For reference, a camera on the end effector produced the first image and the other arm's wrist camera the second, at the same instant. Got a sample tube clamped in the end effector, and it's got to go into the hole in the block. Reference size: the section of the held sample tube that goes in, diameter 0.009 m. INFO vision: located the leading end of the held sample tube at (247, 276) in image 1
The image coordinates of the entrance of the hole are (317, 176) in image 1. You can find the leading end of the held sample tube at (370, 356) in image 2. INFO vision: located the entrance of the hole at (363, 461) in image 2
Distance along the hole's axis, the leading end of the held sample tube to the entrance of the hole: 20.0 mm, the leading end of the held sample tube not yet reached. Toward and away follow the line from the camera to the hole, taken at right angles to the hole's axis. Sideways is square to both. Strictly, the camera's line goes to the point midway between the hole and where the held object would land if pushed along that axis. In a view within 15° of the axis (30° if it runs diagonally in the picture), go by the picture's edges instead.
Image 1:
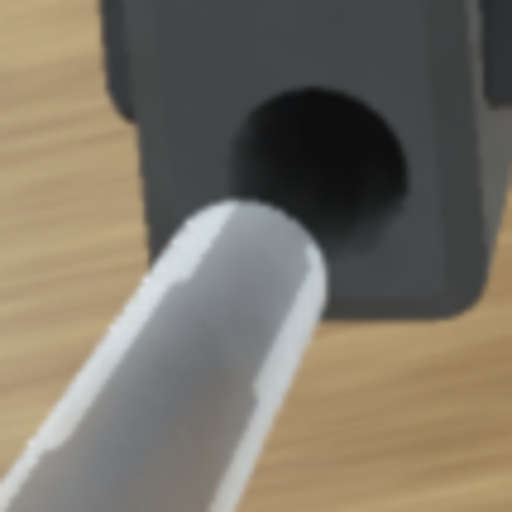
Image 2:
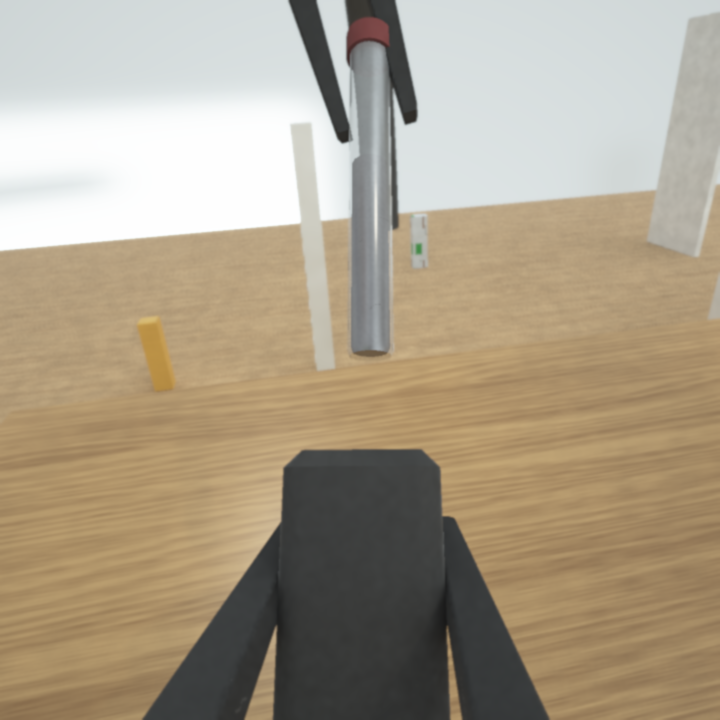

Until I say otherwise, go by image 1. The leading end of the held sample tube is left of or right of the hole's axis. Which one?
Left
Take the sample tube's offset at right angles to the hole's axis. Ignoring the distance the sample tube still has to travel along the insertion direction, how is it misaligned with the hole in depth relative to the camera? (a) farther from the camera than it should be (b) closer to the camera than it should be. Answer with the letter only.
a
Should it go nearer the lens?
Yes
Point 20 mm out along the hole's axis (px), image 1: (269, 262)
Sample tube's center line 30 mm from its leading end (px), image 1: (140, 465)
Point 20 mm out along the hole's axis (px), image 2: (363, 355)
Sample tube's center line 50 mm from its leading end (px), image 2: (369, 137)
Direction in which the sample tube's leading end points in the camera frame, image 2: [0.00, 0.96, -0.27]
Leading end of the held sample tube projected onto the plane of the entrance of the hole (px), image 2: (370, 461)
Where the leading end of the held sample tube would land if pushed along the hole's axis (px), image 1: (297, 188)
